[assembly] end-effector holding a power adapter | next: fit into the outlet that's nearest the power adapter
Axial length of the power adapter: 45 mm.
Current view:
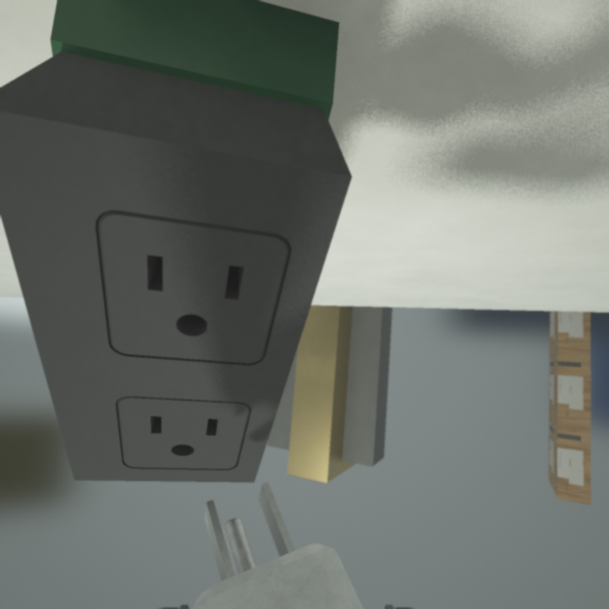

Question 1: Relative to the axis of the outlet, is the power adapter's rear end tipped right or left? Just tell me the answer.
right
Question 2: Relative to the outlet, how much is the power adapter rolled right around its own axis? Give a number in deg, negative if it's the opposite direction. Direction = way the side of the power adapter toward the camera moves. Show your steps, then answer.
Across its tip, its midline runs from (203, 520) to (262, 500)
Matched to the outlet, that would run from (203, 520) to (262, 500)
So it's rolled about 0°
Final answer: 0
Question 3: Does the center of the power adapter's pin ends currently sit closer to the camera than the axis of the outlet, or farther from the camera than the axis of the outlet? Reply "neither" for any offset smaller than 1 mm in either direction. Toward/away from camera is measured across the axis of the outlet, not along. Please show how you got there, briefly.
Tip at (234, 510), outlet at (183, 437)
Gap along the axis ≈ 14.6 mm
Pushed straight in, it lands at (236, 451)
Its miss has a component of 13.1 px farther from the camera
Scale that way ≈ 2.09 px/mm
Offset = 13.1 / 2.09 = 6.3 mm
Final answer: farther
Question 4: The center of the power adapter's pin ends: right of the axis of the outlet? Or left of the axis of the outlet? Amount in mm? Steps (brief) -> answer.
Tip at (234, 510), outlet at (183, 437)
Gap along the axis ≈ 14.6 mm
Pushed straight in, it lands at (236, 451)
Its miss has a component of 53.3 px right
Scale that way ≈ 4.07 px/mm
Offset = 53.3 / 4.07 = 13.1 mm
Final answer: right, 13.1 mm
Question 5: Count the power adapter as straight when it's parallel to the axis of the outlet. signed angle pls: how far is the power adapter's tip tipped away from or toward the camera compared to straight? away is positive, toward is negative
+5°
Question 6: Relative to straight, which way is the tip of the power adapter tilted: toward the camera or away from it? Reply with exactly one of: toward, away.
away
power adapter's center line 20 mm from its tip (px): (264, 604)
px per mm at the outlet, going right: 4.3
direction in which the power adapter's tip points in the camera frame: [-0.42, -0.59, 0.69]
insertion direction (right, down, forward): [-0.09, -0.66, 0.74]
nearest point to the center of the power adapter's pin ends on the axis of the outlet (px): (175, 499)
